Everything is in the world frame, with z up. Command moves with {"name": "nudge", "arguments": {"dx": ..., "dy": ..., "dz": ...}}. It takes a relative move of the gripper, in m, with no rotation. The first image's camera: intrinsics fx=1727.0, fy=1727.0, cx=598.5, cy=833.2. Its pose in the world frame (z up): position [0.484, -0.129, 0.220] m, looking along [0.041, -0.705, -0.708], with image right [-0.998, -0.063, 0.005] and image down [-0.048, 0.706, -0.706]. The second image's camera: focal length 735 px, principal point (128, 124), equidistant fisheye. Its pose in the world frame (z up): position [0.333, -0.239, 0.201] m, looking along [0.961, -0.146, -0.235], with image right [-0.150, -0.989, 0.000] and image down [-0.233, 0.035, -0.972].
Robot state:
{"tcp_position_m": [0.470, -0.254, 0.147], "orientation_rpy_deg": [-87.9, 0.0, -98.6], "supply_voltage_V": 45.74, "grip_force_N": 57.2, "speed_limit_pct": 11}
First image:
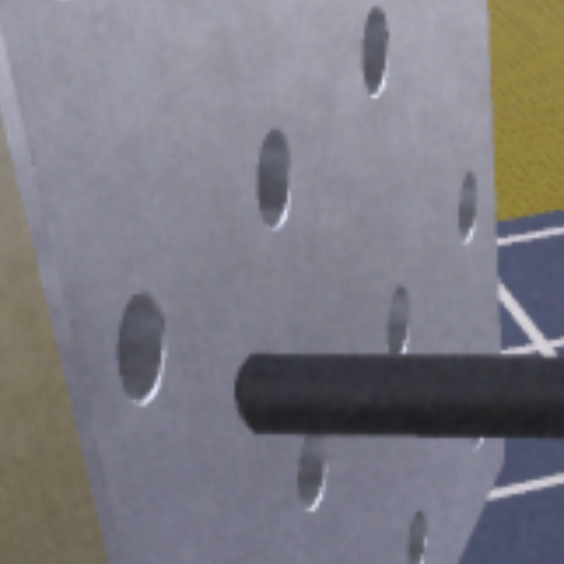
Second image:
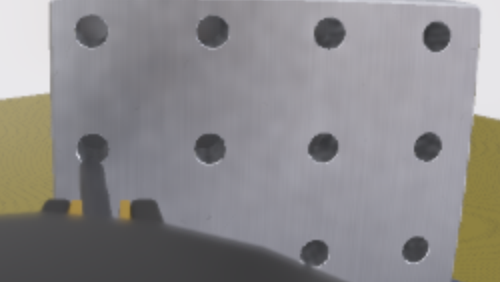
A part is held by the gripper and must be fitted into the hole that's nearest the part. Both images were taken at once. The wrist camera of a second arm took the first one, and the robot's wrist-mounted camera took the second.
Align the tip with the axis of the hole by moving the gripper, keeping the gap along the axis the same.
{"name": "nudge", "arguments": {"dx": 0.000, "dy": 0.000, "dz": 0.003}}

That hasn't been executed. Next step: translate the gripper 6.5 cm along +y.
{"name": "nudge", "arguments": {"dx": 0.000, "dy": 0.065, "dz": 0.000}}
